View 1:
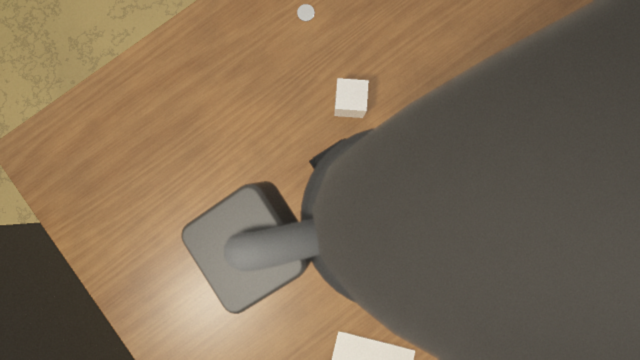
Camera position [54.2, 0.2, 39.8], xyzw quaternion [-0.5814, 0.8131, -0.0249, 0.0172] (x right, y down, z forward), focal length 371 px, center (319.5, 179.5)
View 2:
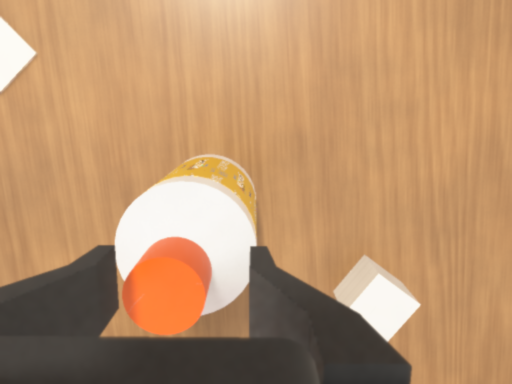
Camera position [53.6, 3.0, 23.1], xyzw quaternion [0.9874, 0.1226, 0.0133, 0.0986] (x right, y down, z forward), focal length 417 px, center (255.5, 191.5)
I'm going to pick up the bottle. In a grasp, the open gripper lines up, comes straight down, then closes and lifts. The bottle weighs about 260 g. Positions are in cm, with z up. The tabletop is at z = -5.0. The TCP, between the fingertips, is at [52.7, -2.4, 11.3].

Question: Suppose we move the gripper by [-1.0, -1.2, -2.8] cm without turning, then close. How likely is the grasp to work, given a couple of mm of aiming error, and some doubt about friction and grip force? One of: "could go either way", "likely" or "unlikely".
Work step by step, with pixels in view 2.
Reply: Open fingertips: [110, 270] and [217, 270]
Their height above the table: 13.5 cm
Way in: clear.
The fingers overlap it by 1.6 cm from their tips.
Width at the pads: 2.8 cm
Once gripped, the pads press on it head-on.
Weight: about 260 g
Center of mass: [198, 224], 0.3 cm horizontally from the middle of where it's gripped
The pads can hold that.
Answer: likely

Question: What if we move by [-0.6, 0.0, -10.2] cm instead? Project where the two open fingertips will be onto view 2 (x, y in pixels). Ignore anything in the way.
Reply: [167, 199] and [240, 199]

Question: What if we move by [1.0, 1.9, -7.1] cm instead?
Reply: [196, 182] and [283, 183]

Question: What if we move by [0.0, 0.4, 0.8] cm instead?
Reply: [111, 277] and [253, 278]

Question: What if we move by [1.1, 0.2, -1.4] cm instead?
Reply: [163, 263] and [283, 264]

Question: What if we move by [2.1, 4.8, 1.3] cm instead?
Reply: [215, 144] and [374, 145]

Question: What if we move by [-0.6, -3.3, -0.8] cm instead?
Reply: [88, 352] and [208, 353]

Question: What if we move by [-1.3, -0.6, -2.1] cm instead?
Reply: [98, 260] and [211, 260]
